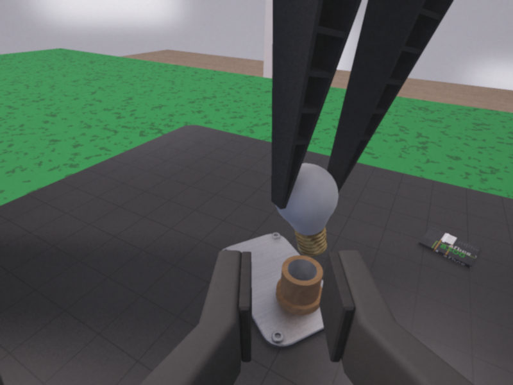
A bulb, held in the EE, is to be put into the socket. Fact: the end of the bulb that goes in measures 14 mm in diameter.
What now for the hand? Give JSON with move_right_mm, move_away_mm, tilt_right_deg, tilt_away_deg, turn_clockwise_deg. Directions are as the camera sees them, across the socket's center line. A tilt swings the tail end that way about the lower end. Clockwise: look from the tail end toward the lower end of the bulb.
{"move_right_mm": -3.2, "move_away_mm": 2.7, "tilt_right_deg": 11, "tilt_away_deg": 6, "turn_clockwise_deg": 0}
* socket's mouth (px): (302, 269)
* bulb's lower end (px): (312, 246)
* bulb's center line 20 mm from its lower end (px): (308, 213)
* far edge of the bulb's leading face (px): (313, 236)
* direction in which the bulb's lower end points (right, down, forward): [0.20, 0.80, 0.57]
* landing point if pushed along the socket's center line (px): (307, 274)
